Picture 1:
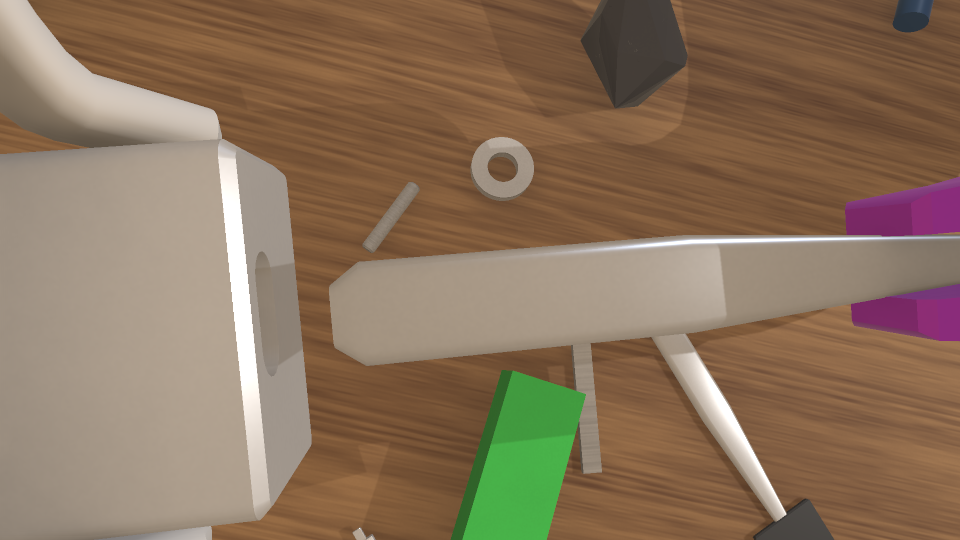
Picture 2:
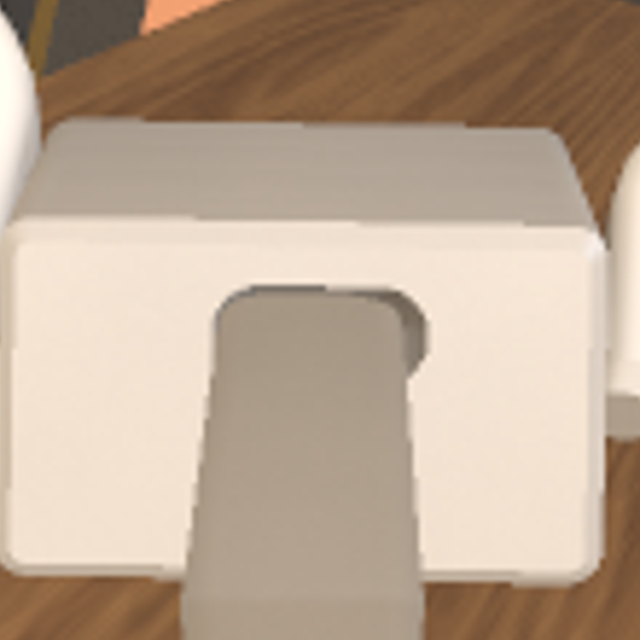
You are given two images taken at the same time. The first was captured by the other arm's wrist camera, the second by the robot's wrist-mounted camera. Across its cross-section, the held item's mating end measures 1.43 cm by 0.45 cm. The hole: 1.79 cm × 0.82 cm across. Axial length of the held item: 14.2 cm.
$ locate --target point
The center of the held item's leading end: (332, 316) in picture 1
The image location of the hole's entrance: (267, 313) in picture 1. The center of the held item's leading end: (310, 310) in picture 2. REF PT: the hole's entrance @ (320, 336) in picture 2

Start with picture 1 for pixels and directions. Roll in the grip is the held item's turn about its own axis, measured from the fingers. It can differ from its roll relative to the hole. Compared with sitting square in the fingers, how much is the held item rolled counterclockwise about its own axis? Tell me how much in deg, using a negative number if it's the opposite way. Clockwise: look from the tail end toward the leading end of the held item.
0
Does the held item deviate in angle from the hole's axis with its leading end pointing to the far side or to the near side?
near side
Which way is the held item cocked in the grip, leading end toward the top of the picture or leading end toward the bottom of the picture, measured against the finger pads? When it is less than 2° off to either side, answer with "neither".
neither
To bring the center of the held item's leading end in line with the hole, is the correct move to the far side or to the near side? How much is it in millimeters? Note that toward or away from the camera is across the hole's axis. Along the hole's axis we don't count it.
far side, 5.0 mm
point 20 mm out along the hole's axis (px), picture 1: (408, 300)
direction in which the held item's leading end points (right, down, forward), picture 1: [-0.99, 0.08, -0.11]
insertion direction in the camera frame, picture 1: [-0.99, 0.09, -0.08]
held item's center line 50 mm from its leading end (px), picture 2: (302, 597)
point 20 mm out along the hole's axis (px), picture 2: (319, 420)
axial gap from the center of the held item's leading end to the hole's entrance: 10.0 mm
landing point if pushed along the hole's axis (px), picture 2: (311, 274)
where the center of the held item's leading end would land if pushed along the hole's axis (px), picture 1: (257, 323)
